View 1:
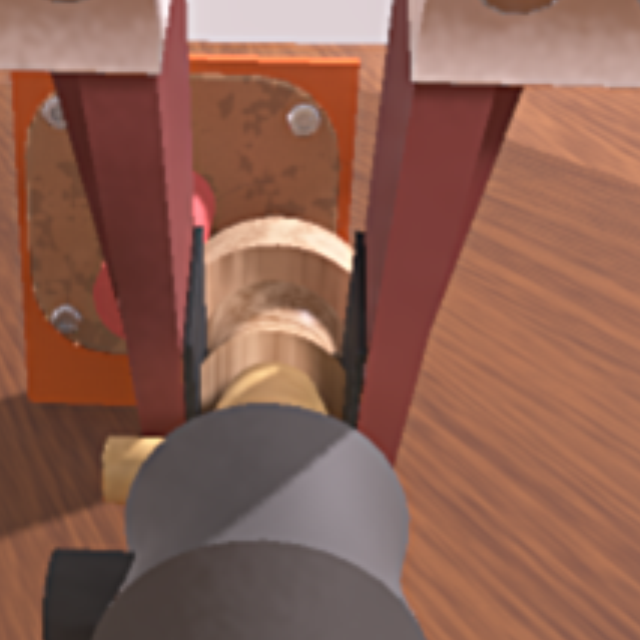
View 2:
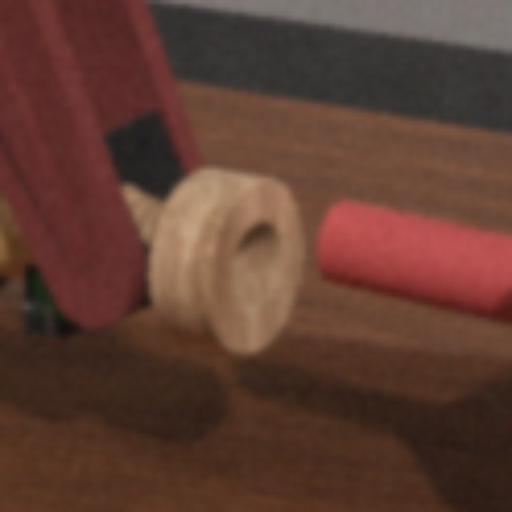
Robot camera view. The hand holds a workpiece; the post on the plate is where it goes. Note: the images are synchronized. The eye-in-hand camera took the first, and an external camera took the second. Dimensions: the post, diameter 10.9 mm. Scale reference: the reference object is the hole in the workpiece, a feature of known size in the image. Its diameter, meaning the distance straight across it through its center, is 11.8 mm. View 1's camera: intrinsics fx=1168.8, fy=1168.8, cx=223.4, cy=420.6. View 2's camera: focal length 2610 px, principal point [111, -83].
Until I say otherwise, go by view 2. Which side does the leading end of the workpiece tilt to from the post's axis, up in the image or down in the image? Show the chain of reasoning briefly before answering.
Leading end at [257, 266]
30 mm back along its center line: [67, 232]
If it were straight, that would be at [68, 222]
The difference has a component of 9.9 px down in the image
At about 7.54 px/mm, that's 9.9 / 7.54 = 1.3 mm
Its back end leans asin(1.3 / 30) = 2° that way, so its leading end points up in the image
=> Up
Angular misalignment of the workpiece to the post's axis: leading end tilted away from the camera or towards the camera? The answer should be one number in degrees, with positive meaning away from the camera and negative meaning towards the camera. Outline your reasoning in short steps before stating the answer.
Leading end at [257, 266]
30 mm back along its center line: [67, 232]
If it were straight, that would be at [68, 222]
The difference has a component of 1.4 px away from the camera
At about 4.25 px/mm, that's 1.4 / 4.25 = 0.3 mm
Its back end leans asin(0.3 / 30) = 1° that way, so its leading end points towards the camera
=> -1
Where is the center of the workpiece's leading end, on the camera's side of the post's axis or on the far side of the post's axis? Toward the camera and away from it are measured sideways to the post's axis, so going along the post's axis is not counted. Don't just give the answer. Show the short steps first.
View 2: leading end at [257, 266], post at [338, 241]
View 1: leading end at [275, 317], post at [141, 297]
Let g be the gap along the axis, d the offset away from view 2's camera, and s the offset downward in view 2
s ≈ 5.5 mm
In view 2 it looks 9.4 mm out along the axis: 0.88 g - 0.48 d = 9.4
In view 1 it looks -3.3 mm out along the axis: 0.34 g + 0.59 d + 0.73 s = -3.3
Solving: g = 3.0 mm, d = -14.1 mm
=> Camera's side
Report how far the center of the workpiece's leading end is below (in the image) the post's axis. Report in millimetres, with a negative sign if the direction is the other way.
5.5
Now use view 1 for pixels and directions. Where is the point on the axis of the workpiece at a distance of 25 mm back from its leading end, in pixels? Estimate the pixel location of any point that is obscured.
[270, 421]
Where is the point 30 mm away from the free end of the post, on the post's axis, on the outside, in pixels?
[100, 405]
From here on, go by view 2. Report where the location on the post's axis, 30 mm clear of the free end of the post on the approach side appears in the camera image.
[151, 199]
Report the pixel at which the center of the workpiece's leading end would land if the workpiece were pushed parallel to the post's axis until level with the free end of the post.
[277, 271]
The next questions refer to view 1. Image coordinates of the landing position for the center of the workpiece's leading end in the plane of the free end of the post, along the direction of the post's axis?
[275, 309]
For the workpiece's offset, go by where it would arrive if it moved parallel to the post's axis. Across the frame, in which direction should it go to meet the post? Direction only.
left
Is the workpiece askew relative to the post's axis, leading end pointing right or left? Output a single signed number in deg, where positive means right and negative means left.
-1
